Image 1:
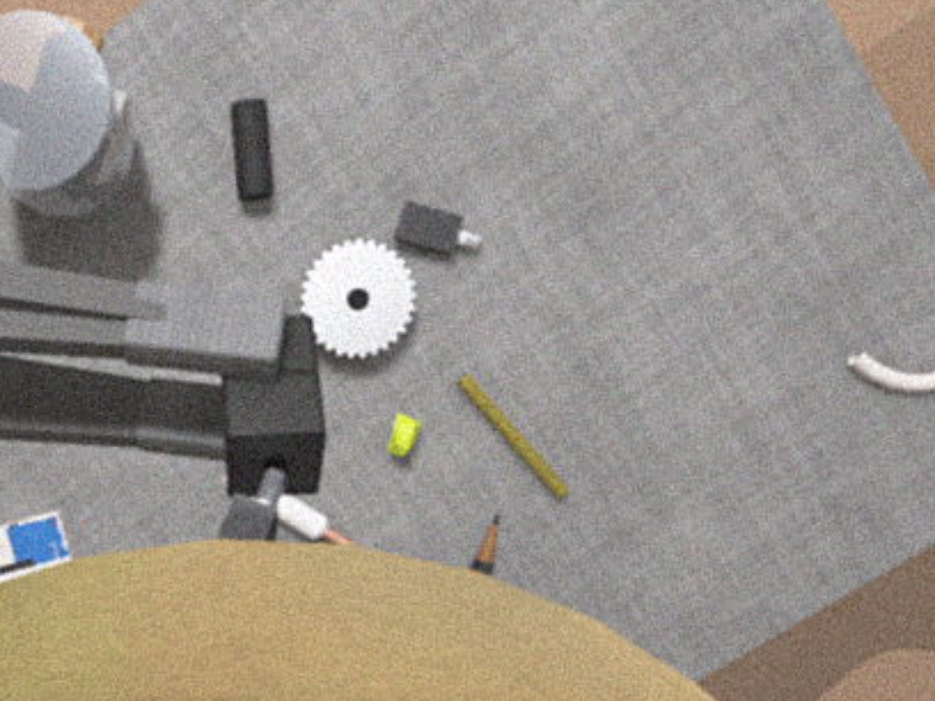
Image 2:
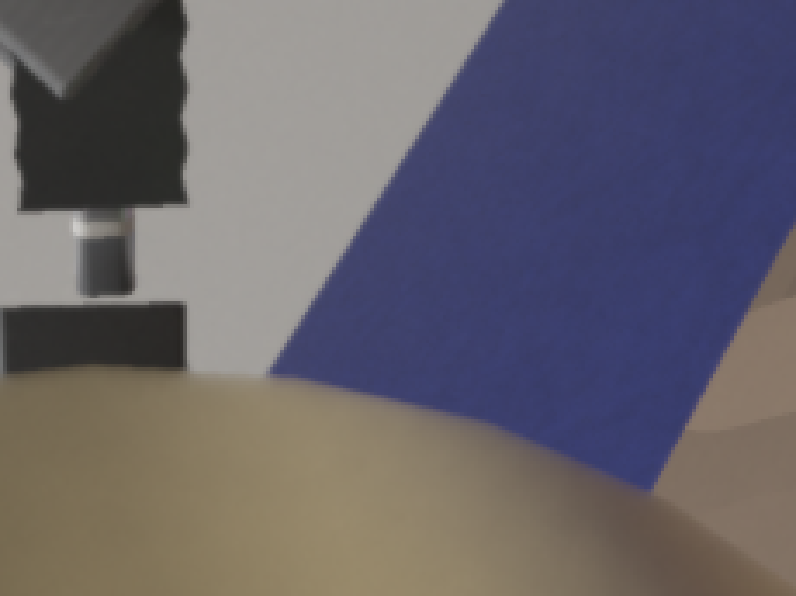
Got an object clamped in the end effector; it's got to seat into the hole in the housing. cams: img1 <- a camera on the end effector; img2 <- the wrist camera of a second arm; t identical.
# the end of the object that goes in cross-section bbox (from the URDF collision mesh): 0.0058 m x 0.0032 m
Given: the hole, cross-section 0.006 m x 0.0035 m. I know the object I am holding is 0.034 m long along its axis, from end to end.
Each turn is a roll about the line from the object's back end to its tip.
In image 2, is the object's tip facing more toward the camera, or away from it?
away
